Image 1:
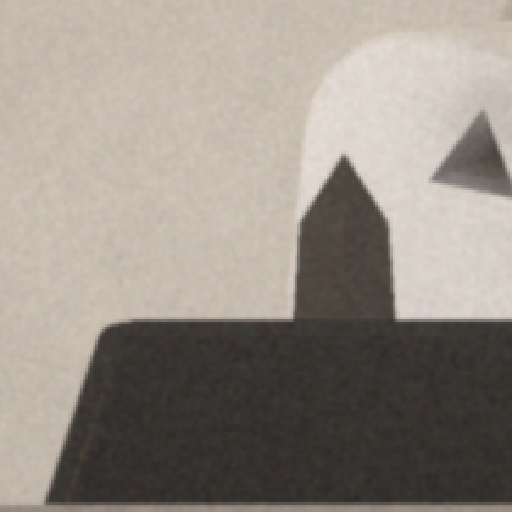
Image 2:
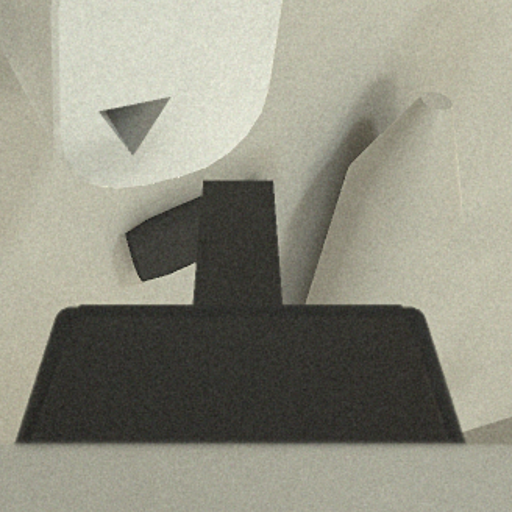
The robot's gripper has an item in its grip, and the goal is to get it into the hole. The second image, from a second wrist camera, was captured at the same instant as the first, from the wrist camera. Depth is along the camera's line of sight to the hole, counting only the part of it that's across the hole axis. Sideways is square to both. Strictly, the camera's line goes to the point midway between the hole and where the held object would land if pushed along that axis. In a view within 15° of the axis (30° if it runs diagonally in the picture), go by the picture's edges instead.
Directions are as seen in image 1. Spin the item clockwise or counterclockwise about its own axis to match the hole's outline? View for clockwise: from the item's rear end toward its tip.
Clockwise
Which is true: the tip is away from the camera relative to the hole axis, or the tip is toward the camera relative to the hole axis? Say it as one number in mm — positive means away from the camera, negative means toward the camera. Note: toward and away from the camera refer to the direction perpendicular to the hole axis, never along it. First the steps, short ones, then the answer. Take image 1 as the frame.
Image 1: tip at (344, 199), hole at (476, 163)
Image 2: tip at (238, 198), hole at (134, 121)
Let g be the gap along the axis, d the offset away from image 1's camera, and s the offset downward in image 1
s ≈ -1.2 mm
In image 1 it looks 12.0 mm out along the axis: 0.38 g + 0.93 d + 0.01 s = 12.0
In image 2 it looks 13.8 mm out along the axis: 0.68 g - 0.03 d - 0.73 s = 13.8
Solving: g = 19.2 mm, d = 5.1 mm
So: +5.1
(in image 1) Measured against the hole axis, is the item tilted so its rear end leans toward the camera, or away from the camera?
Toward
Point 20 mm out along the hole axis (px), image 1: (394, 195)
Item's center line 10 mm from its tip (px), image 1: (344, 258)
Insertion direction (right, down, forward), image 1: [0.45, -0.09, 0.89]
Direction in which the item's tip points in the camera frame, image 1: [0.00, -0.40, 0.92]
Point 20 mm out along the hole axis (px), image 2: (200, 223)
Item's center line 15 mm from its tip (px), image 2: (237, 267)
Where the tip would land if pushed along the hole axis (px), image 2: (171, 104)
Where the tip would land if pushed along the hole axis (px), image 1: (428, 168)
